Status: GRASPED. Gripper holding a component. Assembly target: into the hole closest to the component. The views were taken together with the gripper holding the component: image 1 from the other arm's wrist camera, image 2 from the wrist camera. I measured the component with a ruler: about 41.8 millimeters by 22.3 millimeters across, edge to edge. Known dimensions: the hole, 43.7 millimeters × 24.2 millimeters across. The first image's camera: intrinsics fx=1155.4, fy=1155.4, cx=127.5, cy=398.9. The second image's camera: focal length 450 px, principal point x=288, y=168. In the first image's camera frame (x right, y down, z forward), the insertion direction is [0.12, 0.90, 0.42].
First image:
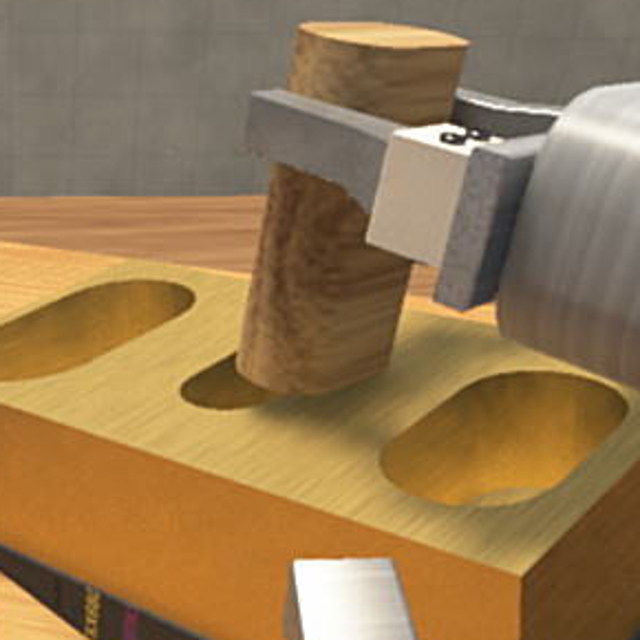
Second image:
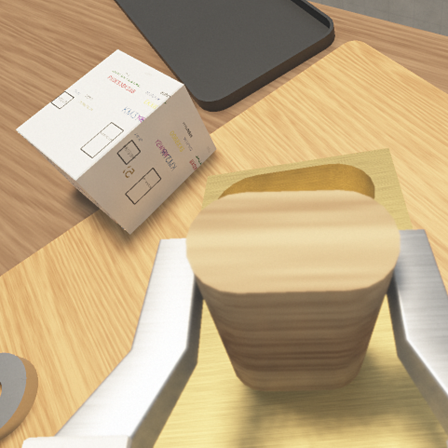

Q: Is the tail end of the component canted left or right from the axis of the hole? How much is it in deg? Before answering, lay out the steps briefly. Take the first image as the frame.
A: Tip at x=313, y=362
50 mm back along its center line: x=362, y=139
If it were straight, that would be at x=300, y=137
The difference has a component of 62.2 px right
At about 5.02 px/mm, that's 62.2 / 5.02 = 12.4 mm
Its tail end leans asin(12.4 / 50) = 14° that way, so its tip points left
Answer: right, 14°

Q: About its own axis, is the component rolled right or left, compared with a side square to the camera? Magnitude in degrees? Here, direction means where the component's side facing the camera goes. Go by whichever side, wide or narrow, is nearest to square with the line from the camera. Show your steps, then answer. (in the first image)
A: Across its tip, its midline runs from x=274, y=344 to x=355, y=382
Square to the camera, that would run from x=264, y=352 to x=364, y=373
So it's rolled about 32° left
Answer: left, 32°

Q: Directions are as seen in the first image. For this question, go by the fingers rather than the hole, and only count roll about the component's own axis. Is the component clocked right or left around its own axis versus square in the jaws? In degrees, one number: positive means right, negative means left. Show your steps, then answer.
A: Across its tip, its midline runs from x=274, y=344 to x=355, y=382
Square in the fingers, that would run from x=273, y=344 to x=355, y=381
So it's rolled about 1° left
Answer: -1

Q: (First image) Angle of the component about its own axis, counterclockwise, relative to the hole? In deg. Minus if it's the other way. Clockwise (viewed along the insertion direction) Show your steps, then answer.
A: Across its tip, its midline runs from x=274, y=344 to x=355, y=382
Matched to the hole, that would run from x=273, y=344 to x=355, y=381
So it's rolled about 1° clockwise
Answer: -1

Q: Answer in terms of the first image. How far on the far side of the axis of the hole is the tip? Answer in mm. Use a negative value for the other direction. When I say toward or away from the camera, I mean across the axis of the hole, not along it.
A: -8.1

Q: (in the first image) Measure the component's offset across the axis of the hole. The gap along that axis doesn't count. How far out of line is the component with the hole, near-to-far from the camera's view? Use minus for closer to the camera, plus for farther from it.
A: -8.1 mm
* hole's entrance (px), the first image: x=259, y=370
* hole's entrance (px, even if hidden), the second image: x=294, y=319
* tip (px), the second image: x=296, y=352
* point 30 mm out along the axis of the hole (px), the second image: x=276, y=266
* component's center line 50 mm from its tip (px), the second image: x=294, y=283
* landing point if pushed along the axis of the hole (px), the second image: x=299, y=359
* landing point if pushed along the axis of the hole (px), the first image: x=314, y=381

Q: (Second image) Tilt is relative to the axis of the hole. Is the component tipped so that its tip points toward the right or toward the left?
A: Its tip points toward the left.
